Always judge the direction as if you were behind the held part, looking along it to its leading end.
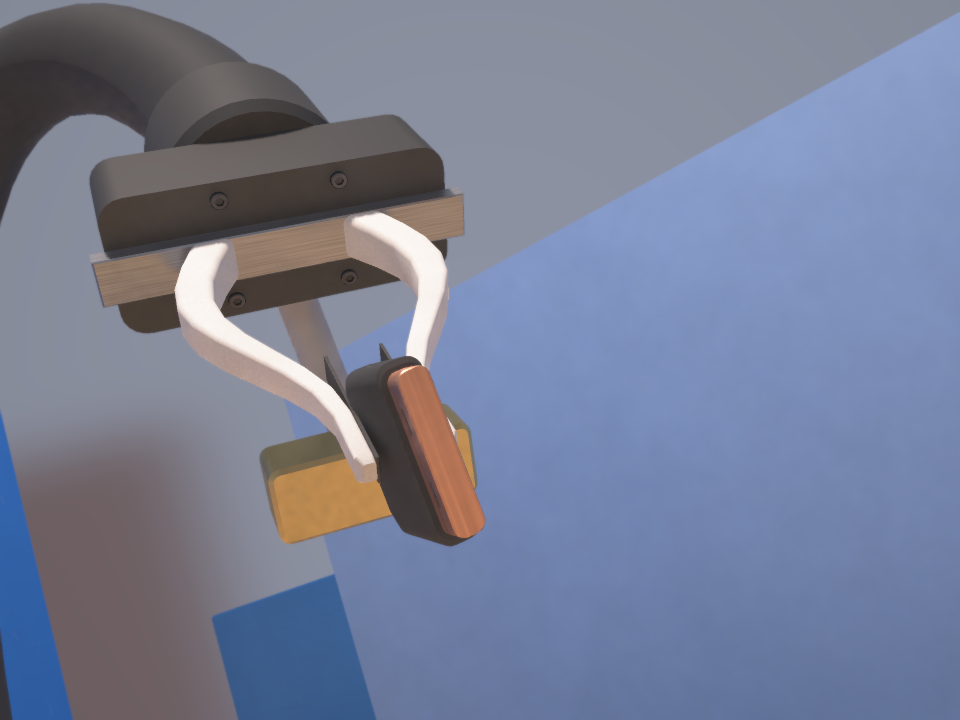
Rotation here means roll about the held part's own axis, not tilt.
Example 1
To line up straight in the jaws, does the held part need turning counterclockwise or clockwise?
counterclockwise
